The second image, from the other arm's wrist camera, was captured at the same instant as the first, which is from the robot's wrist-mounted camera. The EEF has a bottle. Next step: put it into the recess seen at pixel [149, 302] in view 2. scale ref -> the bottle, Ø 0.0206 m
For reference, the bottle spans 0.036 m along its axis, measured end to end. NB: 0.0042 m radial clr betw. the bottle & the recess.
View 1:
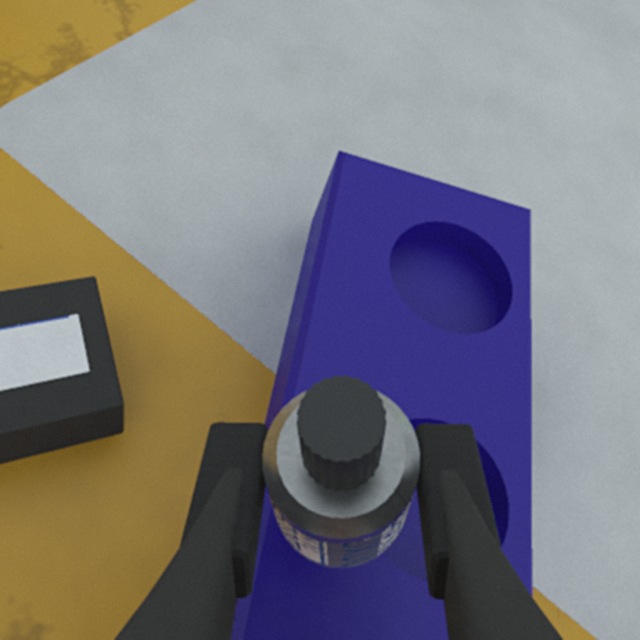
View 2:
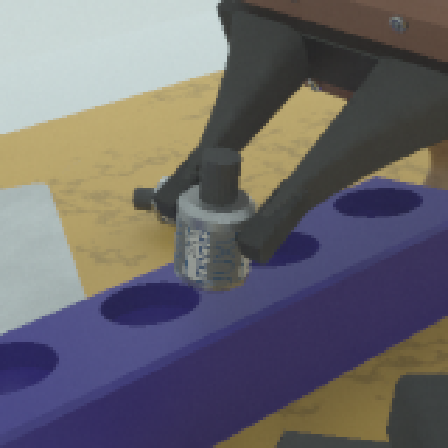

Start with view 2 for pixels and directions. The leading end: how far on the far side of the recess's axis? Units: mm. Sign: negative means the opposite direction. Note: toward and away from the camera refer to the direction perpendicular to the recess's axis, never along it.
-10.9
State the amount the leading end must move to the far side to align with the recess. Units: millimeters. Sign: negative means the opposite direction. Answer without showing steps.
10.9
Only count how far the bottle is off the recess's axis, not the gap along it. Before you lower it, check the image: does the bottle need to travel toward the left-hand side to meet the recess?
Yes
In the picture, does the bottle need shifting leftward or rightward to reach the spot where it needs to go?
It needs shifting leftward.
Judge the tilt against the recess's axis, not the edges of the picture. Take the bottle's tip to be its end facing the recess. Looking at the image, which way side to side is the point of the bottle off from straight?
Left
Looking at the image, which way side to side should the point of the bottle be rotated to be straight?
Right
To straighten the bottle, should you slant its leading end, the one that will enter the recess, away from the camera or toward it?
toward
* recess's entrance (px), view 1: (435, 495)
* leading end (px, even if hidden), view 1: (340, 500)
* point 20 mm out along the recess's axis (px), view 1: (481, 463)
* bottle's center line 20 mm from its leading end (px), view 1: (341, 461)
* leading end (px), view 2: (210, 275)
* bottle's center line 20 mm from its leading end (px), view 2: (216, 211)
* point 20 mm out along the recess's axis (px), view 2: (140, 237)
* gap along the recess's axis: 10.6 mm
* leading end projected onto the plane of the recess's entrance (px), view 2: (215, 311)
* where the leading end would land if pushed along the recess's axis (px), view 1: (324, 516)
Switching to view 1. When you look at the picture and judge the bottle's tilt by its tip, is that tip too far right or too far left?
The tip is too far right.
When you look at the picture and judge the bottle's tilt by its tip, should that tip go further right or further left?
The tip should go further left.
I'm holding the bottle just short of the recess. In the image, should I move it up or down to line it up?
up
